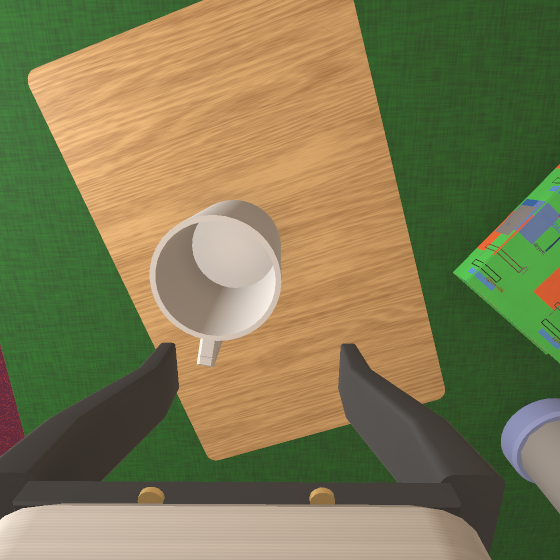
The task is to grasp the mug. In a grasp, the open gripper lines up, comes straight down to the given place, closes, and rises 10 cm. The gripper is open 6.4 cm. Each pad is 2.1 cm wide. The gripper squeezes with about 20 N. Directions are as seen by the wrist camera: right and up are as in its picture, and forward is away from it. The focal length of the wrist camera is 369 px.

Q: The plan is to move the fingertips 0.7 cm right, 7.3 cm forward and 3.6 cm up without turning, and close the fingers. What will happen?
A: The fingers miss it, and close on air.
